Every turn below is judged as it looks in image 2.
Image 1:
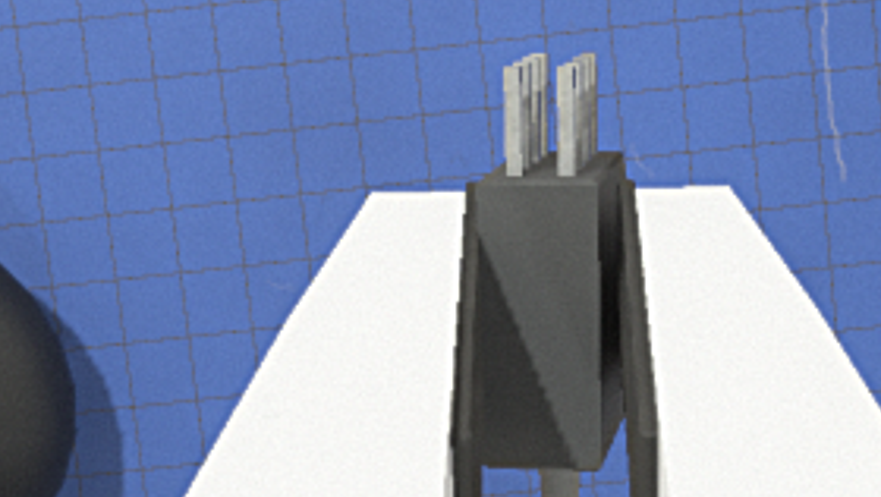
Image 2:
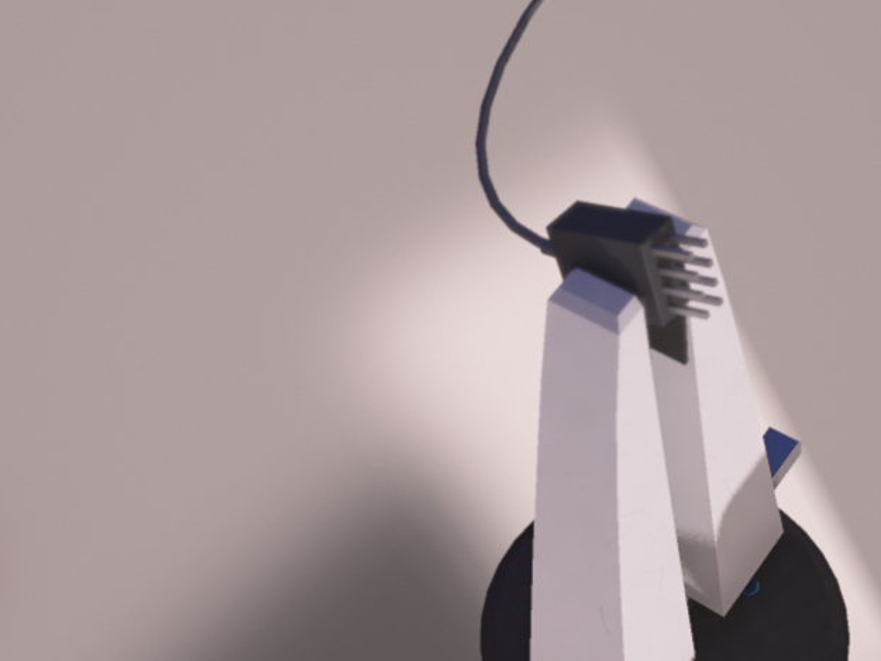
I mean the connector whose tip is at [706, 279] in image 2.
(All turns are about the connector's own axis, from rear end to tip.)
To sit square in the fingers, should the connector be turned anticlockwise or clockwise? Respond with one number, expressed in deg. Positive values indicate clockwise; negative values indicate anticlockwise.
-9

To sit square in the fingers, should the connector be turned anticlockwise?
Yes
